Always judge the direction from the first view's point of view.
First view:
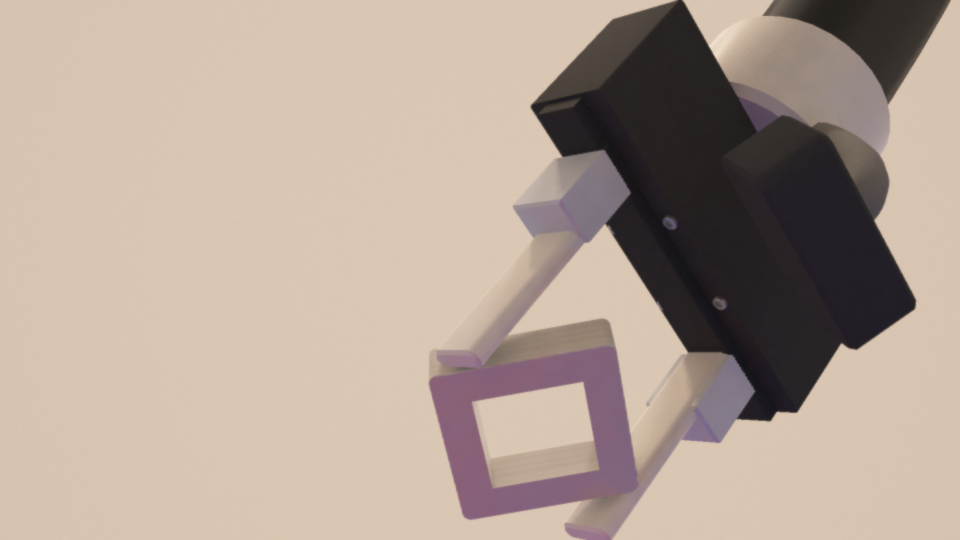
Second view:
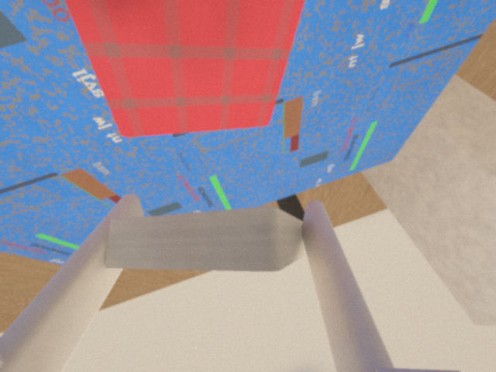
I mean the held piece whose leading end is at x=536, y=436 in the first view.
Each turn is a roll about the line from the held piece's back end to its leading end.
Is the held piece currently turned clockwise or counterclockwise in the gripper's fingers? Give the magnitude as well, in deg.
21° clockwise
